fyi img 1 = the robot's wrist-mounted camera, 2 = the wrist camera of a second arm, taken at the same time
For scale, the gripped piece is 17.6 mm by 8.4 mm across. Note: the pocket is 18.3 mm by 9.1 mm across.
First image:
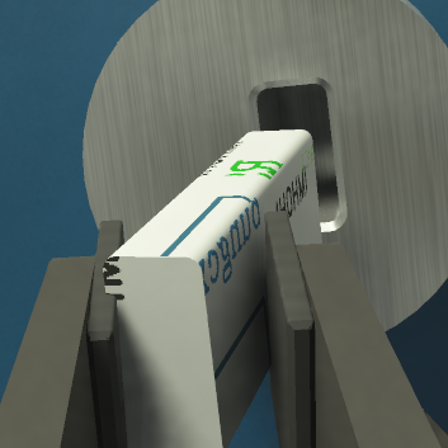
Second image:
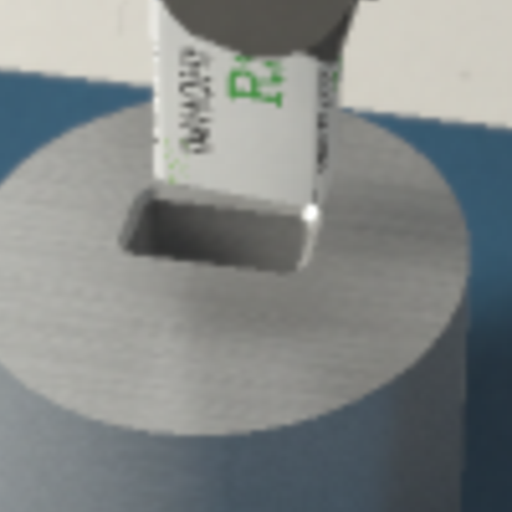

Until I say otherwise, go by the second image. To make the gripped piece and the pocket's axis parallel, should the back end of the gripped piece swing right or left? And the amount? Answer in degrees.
left, 1°
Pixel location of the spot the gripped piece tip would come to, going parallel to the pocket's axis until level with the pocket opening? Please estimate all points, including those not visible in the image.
[249, 240]
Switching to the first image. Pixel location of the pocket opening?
[297, 156]
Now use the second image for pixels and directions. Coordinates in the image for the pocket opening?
[220, 228]
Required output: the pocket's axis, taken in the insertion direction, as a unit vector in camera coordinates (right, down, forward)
[-0.04, 0.87, 0.49]
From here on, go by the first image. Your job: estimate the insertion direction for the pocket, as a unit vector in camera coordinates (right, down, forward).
[0.22, -0.14, 0.97]
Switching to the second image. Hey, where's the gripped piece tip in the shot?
[247, 164]
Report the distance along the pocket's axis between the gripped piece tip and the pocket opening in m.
0.010 m
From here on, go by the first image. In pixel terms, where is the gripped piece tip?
[283, 202]
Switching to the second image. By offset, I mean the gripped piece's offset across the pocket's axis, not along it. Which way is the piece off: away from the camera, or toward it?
toward
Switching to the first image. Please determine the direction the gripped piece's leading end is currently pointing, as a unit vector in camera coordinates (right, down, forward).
[0.34, -0.21, 0.92]
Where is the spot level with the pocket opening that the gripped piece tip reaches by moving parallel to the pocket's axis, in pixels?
[291, 183]
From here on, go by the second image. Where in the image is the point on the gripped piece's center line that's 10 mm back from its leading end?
[248, 95]
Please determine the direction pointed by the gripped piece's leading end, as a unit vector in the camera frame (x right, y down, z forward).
[-0.07, 0.79, 0.61]
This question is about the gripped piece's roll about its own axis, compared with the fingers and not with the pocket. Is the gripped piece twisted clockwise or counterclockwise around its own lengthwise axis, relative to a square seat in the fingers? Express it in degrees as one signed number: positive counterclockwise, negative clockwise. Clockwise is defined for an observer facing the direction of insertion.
3
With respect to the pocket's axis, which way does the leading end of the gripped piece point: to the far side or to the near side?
far side
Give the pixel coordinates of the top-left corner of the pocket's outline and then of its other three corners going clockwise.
[147, 190], [314, 211], [296, 268], [123, 247]
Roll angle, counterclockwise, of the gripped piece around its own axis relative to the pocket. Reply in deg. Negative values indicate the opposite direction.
-2
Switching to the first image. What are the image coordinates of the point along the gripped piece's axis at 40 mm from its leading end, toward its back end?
[174, 346]
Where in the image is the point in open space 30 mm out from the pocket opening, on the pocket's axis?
[271, 214]
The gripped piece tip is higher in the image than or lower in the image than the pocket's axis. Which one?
lower
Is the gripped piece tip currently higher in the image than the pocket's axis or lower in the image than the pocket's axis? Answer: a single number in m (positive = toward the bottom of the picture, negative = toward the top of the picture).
0.004
